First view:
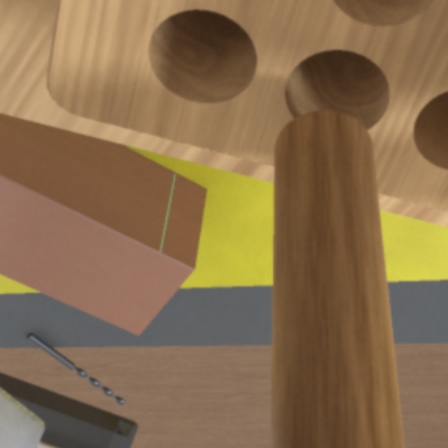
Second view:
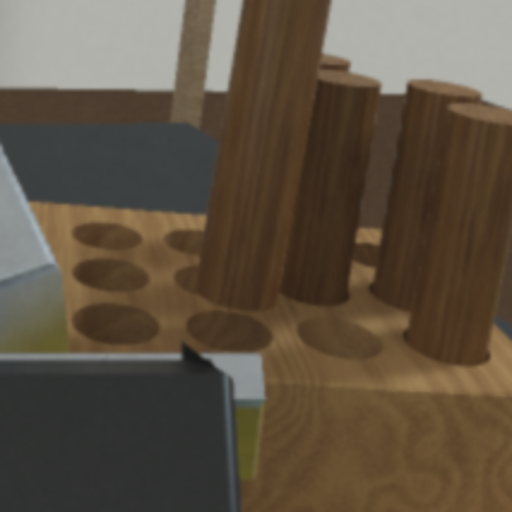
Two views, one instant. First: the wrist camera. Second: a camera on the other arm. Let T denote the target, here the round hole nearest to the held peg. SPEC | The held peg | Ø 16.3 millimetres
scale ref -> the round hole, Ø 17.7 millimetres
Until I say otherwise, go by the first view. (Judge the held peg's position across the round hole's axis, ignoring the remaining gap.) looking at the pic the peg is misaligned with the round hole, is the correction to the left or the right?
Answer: to the right
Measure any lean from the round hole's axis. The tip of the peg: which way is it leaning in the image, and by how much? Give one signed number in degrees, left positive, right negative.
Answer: 3°
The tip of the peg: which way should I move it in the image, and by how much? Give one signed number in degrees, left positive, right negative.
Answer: -3°
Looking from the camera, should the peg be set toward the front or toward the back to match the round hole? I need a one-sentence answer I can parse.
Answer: It should be set toward the front.
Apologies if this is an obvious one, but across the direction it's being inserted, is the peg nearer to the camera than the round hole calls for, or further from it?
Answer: further
